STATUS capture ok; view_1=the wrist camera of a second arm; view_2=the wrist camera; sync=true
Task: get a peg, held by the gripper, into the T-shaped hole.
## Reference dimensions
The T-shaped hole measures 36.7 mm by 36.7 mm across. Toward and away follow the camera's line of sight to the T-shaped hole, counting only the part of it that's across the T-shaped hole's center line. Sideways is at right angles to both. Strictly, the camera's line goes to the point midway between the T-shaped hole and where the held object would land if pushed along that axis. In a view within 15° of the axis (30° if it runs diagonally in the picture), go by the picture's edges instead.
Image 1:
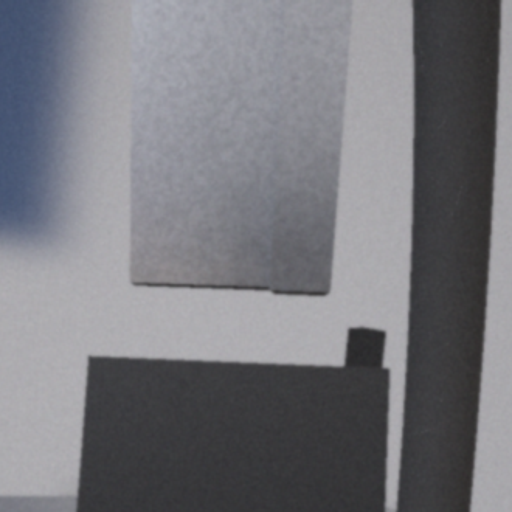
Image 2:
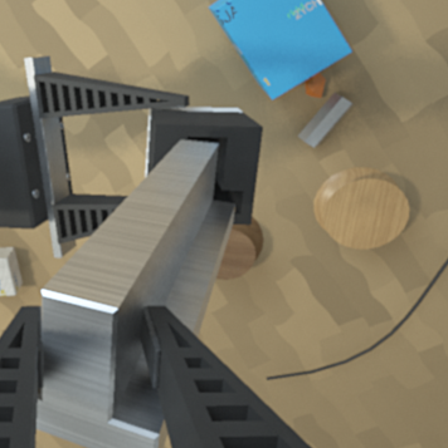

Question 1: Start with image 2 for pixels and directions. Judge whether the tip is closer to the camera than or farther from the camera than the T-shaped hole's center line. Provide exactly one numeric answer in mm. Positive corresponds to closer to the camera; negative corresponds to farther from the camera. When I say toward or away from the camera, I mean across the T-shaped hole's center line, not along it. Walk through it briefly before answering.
Image 2: tip at (195,180), T-shaped hole at (204,175)
Image 1: tip at (230,287), T-shaped hole at (241,378)
Let g be the gap along the axis, d the offset away from image 2's camera, and s the offset to the right in image 2
s ≈ -4.1 mm
In image 2 it looks 0.1 mm out along the axis: 0.33 g + 0.94 d + 0.02 s = 0.1
In image 1 it looks 16.9 mm out along the axis: 0.99 g - 0.05 d - 0.1 s = 16.9
Solving: g = 16.4 mm, d = -5.6 mm
=> 5.6
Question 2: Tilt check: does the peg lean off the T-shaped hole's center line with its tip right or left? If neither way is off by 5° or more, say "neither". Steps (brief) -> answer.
Tip at (195,180)
50 mm back along its center line: (170,220)
If it were straight, that would be at (217,224)
The difference has a component of 39.8 px left
At about 2.96 px/mm, that's 39.8 / 2.96 = 13.4 mm
Its rear end leans asin(13.4 / 50) = 16° that way, so its tip points right
=> right
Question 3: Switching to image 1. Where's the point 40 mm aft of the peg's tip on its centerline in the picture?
(239,53)
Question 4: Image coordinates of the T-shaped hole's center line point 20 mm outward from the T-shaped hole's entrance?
(247,277)
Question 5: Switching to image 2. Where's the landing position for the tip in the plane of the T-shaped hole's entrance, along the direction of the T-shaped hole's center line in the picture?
(190,169)
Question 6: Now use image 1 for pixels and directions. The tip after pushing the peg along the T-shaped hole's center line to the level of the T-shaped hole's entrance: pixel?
(225,374)
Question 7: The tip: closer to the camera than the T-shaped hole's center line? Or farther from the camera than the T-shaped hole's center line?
closer
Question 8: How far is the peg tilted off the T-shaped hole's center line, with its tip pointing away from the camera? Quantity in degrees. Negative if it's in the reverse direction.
18
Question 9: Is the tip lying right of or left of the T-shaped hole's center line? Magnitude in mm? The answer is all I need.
left, 3.2 mm
